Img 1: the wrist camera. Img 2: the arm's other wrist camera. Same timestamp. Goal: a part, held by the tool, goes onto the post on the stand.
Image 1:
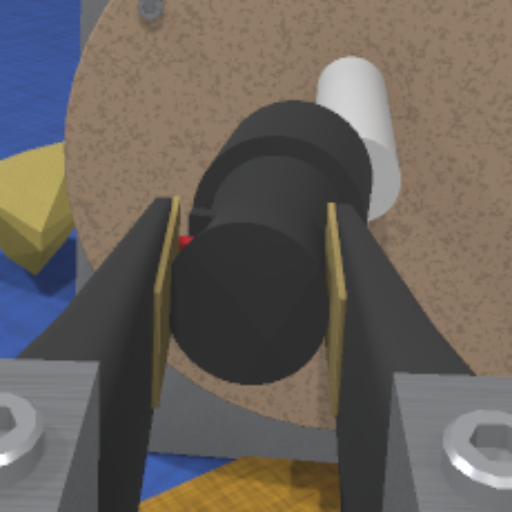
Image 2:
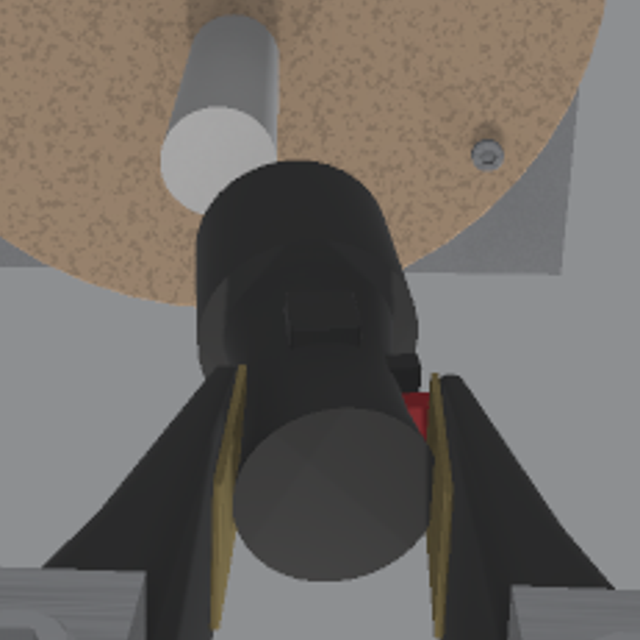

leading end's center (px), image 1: (296, 174)
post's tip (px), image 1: (355, 180)
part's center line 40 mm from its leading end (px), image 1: (252, 287)
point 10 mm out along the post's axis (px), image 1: (356, 205)
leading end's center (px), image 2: (292, 247)
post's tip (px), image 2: (218, 162)
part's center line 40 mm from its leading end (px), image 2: (332, 466)
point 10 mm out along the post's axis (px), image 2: (214, 191)
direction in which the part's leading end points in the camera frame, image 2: [-0.15, -0.33, 0.93]
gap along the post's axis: 13.2 mm
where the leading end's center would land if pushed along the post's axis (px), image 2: (292, 204)
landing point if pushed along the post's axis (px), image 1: (299, 144)

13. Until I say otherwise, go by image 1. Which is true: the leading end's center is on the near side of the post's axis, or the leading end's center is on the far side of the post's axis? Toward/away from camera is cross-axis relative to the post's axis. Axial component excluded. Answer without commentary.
near side

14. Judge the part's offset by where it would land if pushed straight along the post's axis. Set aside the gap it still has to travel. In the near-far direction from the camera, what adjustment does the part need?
Move it farther from the camera.

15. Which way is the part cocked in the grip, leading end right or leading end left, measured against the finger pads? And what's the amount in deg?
right, 8.5 deg

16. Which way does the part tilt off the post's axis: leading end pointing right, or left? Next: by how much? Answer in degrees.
right, 4.6 deg

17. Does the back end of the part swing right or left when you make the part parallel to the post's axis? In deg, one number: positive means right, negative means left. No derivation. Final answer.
4.6

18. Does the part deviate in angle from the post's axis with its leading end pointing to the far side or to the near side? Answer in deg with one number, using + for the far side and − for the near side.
4.1

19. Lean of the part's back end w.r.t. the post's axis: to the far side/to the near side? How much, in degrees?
near side, 4.1 deg
